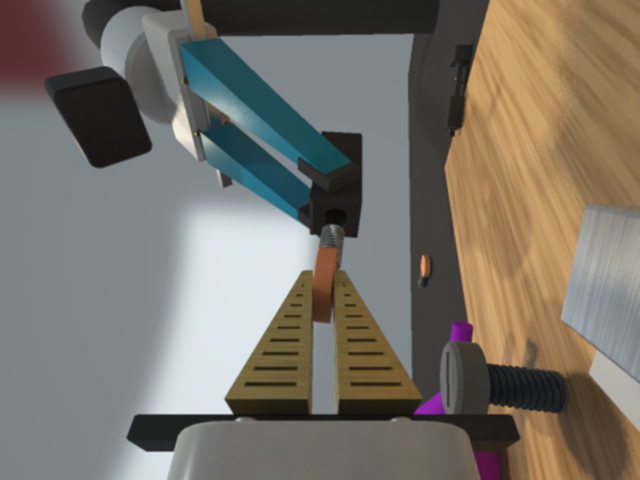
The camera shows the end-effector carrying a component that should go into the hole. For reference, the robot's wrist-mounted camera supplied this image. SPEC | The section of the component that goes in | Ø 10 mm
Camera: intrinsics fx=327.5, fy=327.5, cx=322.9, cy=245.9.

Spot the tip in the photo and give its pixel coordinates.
[333, 232]

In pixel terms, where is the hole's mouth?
[335, 218]

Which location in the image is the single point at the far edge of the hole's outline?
[334, 228]

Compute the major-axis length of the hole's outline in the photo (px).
25 px

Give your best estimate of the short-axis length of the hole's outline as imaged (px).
19 px

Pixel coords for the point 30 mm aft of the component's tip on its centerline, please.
[324, 288]

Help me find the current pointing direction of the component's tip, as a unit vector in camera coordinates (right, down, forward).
[0.12, -0.70, 0.70]

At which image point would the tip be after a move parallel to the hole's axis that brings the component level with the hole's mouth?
[334, 221]

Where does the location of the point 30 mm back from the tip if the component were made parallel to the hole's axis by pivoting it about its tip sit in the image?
[328, 288]

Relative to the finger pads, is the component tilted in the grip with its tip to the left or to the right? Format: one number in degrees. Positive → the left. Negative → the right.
-7

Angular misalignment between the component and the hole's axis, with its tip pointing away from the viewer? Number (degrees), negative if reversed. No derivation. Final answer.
0

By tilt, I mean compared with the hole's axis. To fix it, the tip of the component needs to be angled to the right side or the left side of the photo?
It needs to be angled to the left side.

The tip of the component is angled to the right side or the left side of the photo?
It is angled to the right side.

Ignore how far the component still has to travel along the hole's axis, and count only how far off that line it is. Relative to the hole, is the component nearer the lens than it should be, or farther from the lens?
Farther

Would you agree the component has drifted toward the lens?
No
